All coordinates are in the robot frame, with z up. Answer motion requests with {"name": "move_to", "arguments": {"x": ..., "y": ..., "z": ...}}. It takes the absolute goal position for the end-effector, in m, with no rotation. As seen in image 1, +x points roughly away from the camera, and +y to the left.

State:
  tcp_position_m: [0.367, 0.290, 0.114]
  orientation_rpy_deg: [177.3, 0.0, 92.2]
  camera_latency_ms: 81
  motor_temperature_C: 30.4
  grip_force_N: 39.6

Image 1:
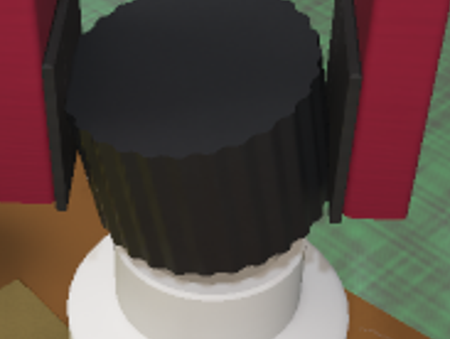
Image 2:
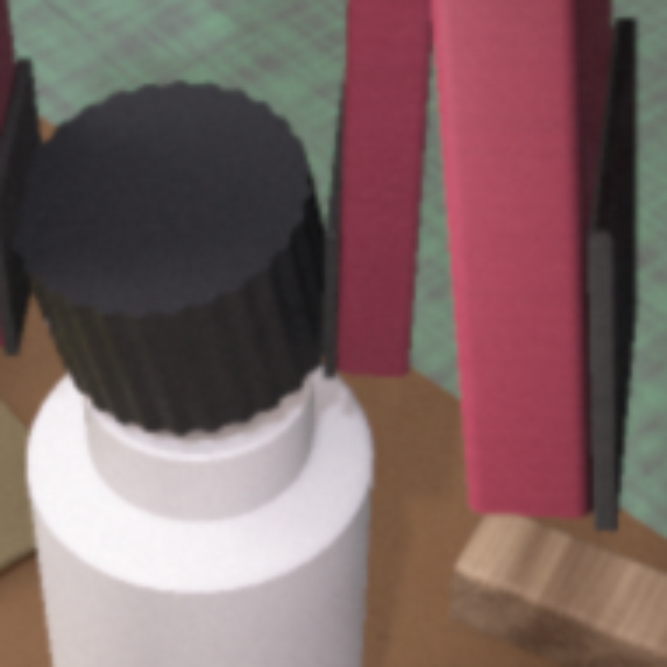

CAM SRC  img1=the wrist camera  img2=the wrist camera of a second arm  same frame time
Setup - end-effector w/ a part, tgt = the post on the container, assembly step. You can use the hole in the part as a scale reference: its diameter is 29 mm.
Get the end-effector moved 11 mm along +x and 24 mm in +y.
{"name": "move_to", "arguments": {"x": 0.378, "y": 0.314, "z": 0.114}}

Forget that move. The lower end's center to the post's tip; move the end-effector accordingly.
{"name": "move_to", "arguments": {"x": 0.366, "y": 0.290, "z": 0.106}}
